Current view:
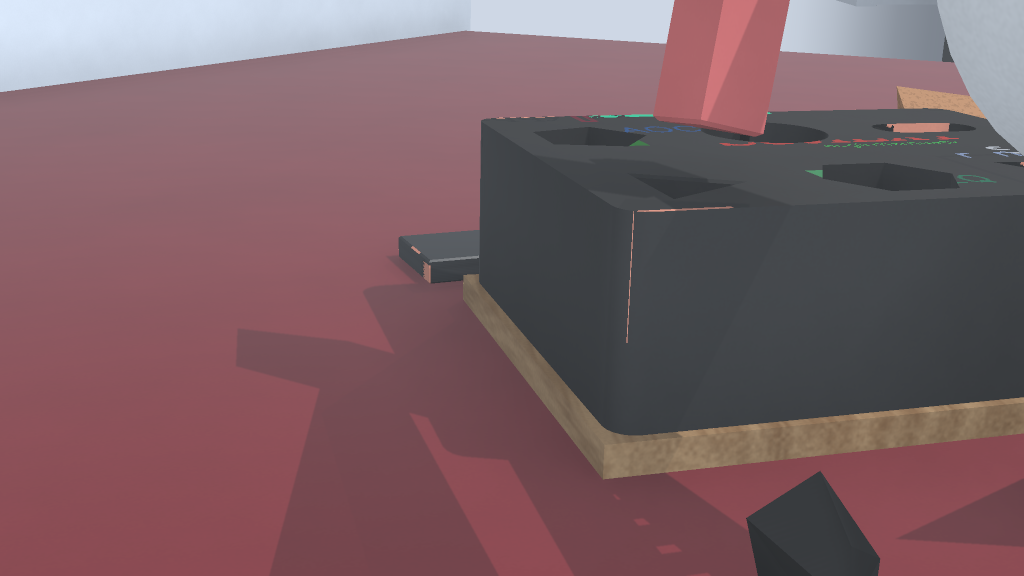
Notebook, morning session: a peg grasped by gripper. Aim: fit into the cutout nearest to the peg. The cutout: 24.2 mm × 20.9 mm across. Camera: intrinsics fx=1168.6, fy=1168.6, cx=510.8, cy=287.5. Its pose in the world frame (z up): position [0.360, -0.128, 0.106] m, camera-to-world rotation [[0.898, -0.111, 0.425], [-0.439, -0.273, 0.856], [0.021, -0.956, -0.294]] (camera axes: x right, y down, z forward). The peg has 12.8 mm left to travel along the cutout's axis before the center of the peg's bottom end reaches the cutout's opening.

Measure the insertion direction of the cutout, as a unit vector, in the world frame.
[0.00, 0.00, -1.00]
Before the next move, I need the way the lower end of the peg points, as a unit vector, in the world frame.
[-0.21, -0.08, -0.97]
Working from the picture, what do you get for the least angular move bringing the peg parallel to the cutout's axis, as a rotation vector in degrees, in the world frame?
[5, -12, 0]
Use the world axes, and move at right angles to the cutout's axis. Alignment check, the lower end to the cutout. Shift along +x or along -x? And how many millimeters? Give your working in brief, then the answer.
Move right ≈ -3.8 mm, along [0.82, -0.58, 0.00]
Move to the far side ≈ 2.5 mm, along [0.58, 0.82, 0.00]
x: -3.8 × 0.82 + 2.5 × 0.58 = -1.7 mm
Final answer: 1.7 mm -x
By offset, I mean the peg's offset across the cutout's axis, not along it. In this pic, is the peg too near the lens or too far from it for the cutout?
Too near
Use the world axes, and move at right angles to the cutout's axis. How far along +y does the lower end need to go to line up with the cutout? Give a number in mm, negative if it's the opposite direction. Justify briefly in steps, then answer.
Move right ≈ -3.8 mm, along [0.82, -0.58, 0.00]
Move to the far side ≈ 2.5 mm, along [0.58, 0.82, 0.00]
y: -3.8 × -0.58 + 2.5 × 0.82 = 4.3 mm
Final answer: 4.3
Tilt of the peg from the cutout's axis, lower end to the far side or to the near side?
near side
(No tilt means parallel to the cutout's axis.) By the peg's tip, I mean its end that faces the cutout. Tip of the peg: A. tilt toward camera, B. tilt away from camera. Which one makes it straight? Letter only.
B
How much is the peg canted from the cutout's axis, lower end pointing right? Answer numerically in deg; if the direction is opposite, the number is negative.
-7
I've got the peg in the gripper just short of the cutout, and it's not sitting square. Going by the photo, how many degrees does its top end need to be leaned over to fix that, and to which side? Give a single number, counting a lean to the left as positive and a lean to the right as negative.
7°
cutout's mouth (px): (682, 184)
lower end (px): (704, 127)
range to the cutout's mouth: 25.4 cm
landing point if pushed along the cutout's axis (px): (700, 187)
